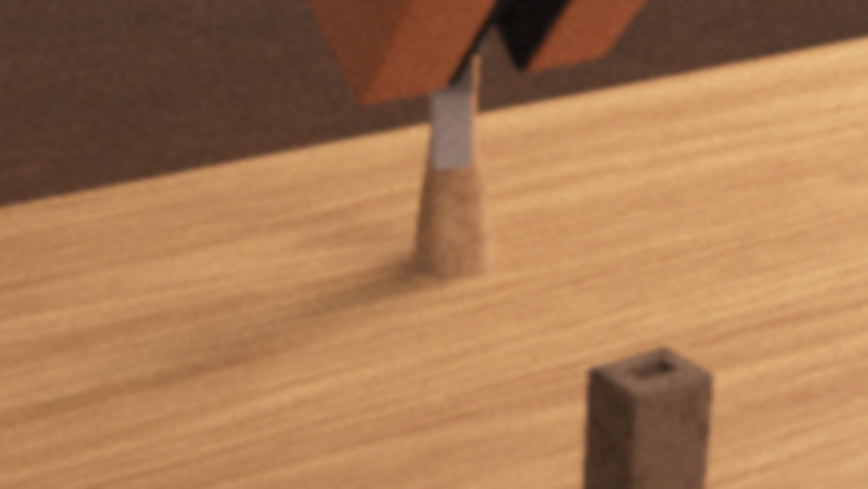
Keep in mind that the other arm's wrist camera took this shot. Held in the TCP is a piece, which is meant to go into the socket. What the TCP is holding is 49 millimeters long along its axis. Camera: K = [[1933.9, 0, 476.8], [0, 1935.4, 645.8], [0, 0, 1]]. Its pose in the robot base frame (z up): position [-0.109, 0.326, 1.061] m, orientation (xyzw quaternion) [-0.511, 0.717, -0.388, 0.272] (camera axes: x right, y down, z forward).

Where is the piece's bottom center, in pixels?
(450, 165)
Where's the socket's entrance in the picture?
(650, 369)
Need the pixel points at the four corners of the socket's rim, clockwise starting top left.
(622, 369), (661, 358), (679, 369), (640, 380)
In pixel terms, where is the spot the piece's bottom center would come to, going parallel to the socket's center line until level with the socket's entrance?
(450, 249)
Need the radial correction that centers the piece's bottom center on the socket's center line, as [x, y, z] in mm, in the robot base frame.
[-31.3, -7.7, 0.0]
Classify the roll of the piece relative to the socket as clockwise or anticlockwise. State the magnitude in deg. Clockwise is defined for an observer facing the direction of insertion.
Can't tell exactly from this view: somewhere between 23 degrees clockwise and 14 degrees anticlockwise. I'd look again from closer, or from another side.
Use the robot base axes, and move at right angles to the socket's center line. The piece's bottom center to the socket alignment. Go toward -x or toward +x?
-x
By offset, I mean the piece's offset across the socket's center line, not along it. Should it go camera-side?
Yes.
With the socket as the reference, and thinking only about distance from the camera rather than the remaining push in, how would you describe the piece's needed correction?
Closer to the camera
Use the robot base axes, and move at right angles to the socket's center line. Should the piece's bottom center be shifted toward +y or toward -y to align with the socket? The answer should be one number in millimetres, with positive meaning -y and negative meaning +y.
8
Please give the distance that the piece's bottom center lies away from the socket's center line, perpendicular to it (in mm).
32 mm
